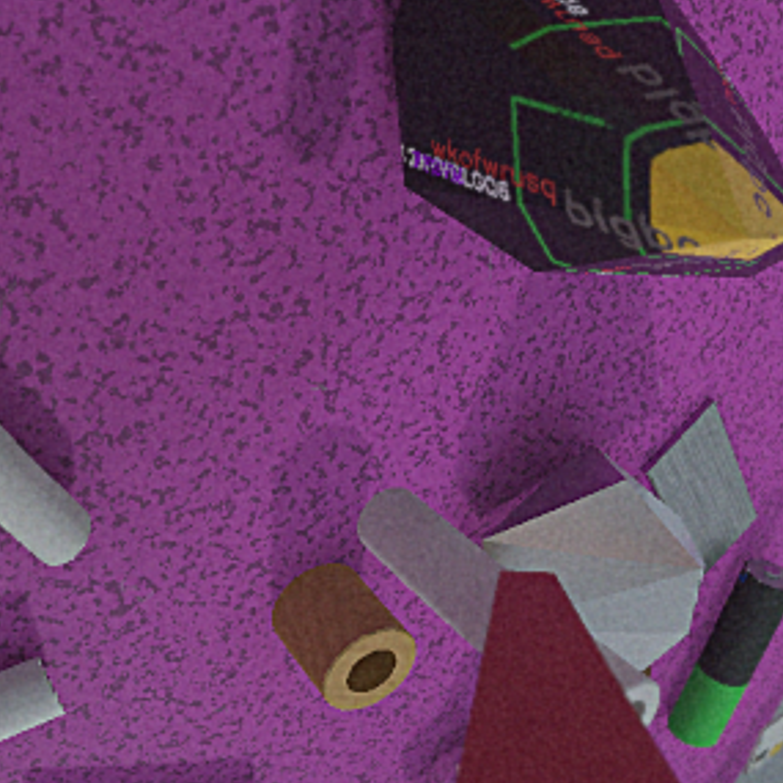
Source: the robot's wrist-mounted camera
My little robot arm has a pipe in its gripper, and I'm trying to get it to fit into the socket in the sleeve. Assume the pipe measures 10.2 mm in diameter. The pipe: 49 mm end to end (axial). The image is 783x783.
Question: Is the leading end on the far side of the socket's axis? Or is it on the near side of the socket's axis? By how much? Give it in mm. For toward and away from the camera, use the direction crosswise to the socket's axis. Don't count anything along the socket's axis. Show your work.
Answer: Leading end at (388, 519), socket at (371, 671)
Gap along the axis ≈ 9.6 mm
Pushed straight in, it lands at (354, 482)
Its miss has a component of 154.6 px to the near side
Scale that way ≈ 3.87 px/mm
Offset = 154.6 / 3.87 = 39.9 mm
=> near side, 39.9 mm
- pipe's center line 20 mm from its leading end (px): (471, 591)
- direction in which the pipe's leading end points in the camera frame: [-0.66, -0.27, 0.70]
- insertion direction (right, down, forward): [-0.65, -0.37, 0.66]
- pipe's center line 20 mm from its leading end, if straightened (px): (471, 603)
